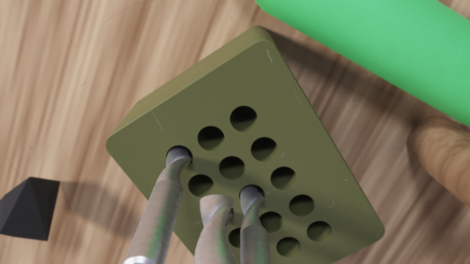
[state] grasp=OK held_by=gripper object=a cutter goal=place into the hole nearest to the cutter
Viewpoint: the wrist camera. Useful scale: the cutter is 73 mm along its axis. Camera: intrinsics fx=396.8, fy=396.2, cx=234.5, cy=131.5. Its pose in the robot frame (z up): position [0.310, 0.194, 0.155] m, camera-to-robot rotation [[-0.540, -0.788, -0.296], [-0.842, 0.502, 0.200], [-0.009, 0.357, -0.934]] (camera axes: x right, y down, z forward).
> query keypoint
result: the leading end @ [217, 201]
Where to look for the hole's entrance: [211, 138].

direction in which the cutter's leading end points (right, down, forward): [-0.02, -0.41, 0.91]
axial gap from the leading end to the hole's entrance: 38.0 mm
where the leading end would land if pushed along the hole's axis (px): [223, 138]
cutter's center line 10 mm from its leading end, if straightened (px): [214, 226]
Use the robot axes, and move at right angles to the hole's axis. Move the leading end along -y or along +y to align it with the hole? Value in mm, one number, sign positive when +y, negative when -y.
3.3
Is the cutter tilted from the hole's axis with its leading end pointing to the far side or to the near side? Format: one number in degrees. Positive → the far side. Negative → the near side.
-2.8
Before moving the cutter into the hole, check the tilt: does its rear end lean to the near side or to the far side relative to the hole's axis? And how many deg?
2.8° to the far side
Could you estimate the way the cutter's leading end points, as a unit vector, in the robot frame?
[0.06, 0.00, -1.00]
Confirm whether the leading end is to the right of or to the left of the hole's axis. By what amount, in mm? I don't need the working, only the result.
3.9 mm right
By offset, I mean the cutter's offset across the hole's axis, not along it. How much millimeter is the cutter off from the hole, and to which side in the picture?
3.9 mm to the right
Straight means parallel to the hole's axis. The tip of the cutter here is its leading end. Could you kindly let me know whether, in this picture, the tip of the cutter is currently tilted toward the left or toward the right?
The tip is tilted toward the left.
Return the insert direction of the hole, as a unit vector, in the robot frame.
[0.00, 0.00, -1.00]
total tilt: 3.6°
